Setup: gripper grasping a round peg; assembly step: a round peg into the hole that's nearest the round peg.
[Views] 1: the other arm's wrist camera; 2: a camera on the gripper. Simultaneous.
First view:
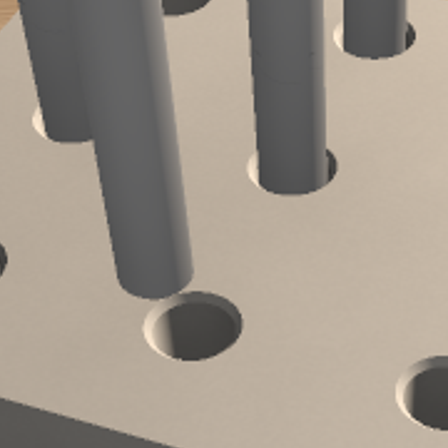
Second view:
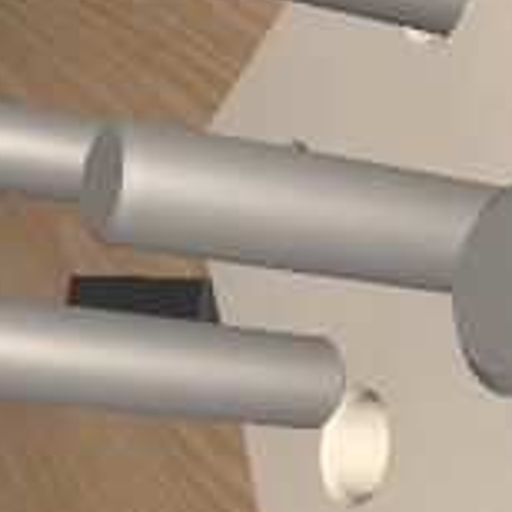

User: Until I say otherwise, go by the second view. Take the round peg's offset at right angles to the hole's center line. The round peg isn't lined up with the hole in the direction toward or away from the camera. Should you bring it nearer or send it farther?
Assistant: Nearer
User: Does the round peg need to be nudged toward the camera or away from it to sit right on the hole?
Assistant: Toward it
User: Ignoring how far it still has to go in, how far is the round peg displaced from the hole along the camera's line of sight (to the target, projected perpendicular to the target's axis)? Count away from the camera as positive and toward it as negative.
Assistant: +1 mm
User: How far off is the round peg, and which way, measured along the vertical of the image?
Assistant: 6 mm toward the top
